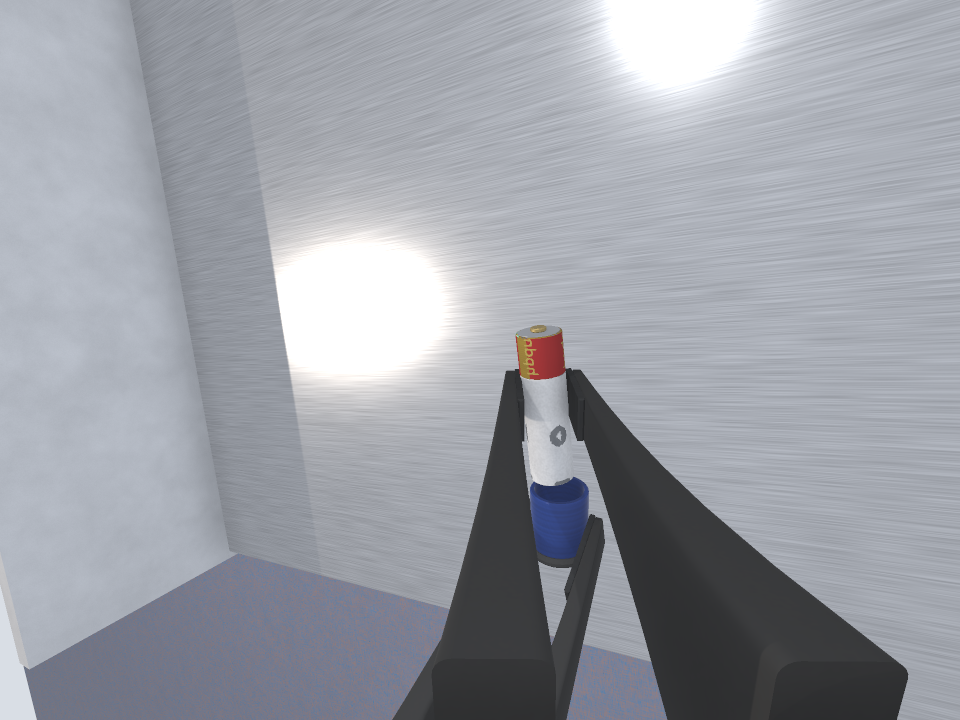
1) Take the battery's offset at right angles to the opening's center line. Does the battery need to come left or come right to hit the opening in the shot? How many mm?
Right, 2.1 mm

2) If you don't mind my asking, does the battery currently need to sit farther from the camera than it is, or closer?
farther

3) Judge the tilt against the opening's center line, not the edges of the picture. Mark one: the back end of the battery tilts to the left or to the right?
left

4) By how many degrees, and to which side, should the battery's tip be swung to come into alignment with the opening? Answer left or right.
3.9 degrees, left
